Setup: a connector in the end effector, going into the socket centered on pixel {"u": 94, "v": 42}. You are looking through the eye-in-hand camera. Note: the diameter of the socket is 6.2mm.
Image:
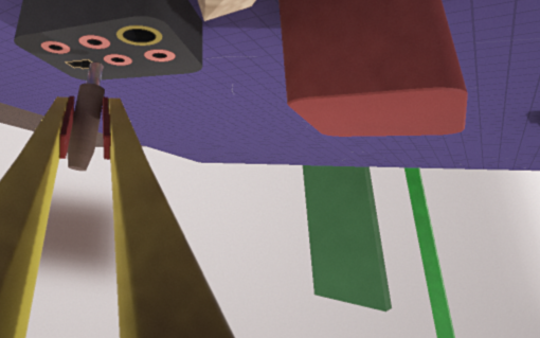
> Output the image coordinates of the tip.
[96, 63]

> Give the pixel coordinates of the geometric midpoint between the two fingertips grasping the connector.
[88, 105]

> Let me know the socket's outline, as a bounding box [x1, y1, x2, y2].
[86, 38, 102, 45]

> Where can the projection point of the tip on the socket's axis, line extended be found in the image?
[93, 53]

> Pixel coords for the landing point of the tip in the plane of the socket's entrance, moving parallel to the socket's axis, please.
[98, 53]

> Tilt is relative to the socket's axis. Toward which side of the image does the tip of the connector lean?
Right

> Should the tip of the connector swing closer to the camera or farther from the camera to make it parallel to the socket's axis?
Closer

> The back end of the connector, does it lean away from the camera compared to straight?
No

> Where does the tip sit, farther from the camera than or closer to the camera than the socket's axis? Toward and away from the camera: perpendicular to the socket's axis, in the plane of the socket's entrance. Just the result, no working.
Farther

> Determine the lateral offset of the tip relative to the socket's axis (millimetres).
11.0
